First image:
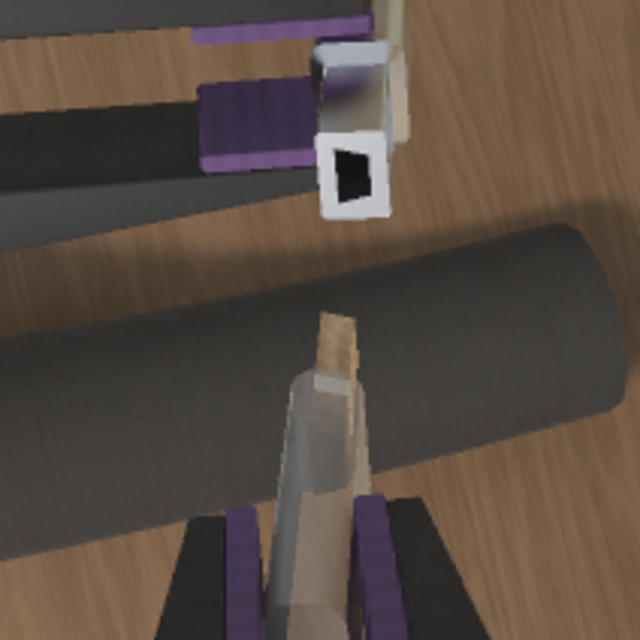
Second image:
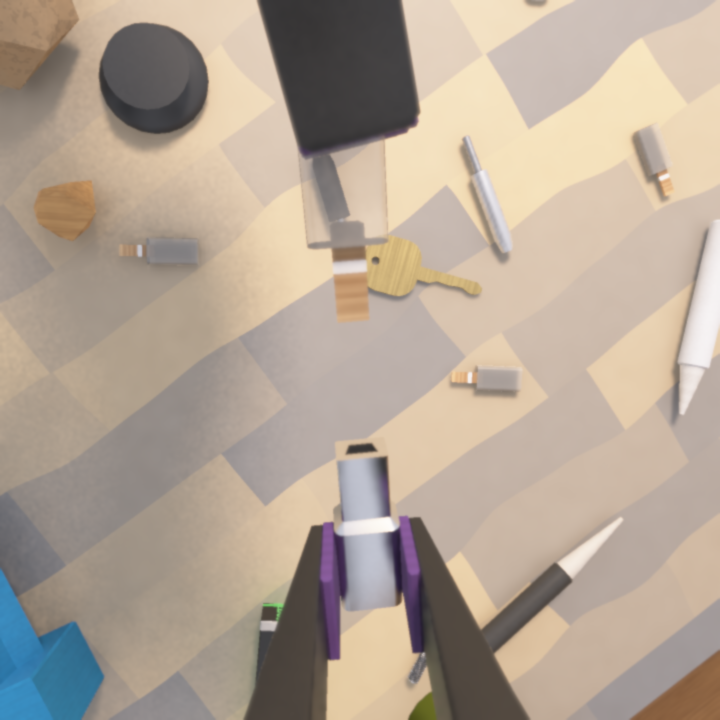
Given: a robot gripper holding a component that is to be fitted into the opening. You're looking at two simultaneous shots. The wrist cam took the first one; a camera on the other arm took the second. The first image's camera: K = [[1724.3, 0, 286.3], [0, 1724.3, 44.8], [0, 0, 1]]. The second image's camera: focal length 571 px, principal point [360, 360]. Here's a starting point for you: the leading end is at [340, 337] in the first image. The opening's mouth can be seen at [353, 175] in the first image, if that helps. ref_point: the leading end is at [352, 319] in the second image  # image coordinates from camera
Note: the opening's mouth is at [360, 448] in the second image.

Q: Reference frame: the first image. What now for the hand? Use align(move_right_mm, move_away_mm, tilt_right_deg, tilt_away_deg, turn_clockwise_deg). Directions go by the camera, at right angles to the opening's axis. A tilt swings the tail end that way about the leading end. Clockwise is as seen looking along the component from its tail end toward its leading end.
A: align(0.0, -0.1, 0, 0, 0)
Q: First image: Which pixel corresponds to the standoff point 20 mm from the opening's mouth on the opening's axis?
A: [342, 305]
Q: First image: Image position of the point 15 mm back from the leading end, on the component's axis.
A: [328, 466]
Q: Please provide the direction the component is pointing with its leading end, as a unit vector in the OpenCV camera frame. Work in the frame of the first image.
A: [0.08, -0.44, 0.89]
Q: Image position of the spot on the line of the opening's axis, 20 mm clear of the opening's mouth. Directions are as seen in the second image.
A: [353, 343]
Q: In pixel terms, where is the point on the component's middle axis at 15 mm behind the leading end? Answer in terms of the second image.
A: [346, 223]
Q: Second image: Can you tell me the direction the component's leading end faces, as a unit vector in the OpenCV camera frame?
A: [0.06, 0.91, 0.41]
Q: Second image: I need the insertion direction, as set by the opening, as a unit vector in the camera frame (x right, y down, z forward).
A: [0.06, 0.91, 0.40]
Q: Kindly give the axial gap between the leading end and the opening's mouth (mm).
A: 24.1
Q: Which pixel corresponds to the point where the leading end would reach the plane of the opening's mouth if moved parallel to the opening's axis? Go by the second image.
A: [361, 448]
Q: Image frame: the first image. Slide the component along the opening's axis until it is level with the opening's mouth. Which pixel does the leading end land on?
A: [353, 177]
